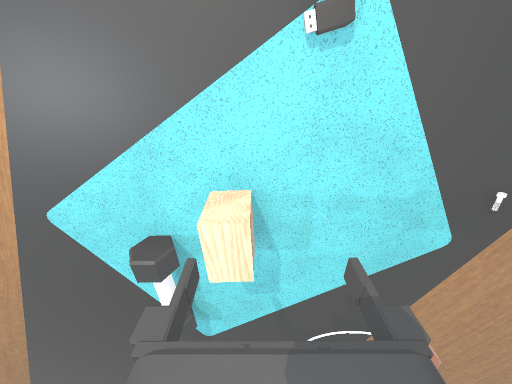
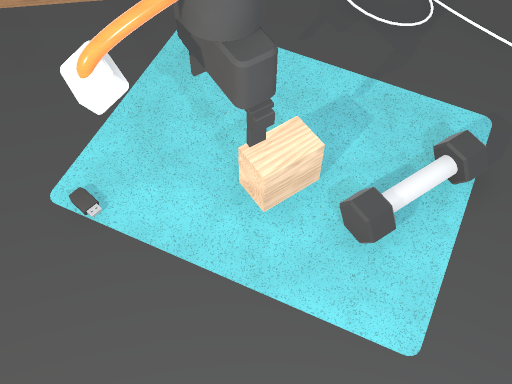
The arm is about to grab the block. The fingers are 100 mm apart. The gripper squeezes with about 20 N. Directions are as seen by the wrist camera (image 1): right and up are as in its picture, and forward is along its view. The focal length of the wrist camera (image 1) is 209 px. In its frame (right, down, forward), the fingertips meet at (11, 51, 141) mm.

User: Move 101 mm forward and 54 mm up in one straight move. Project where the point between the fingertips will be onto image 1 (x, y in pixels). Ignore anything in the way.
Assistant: (265, 189)

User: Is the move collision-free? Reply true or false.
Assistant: false
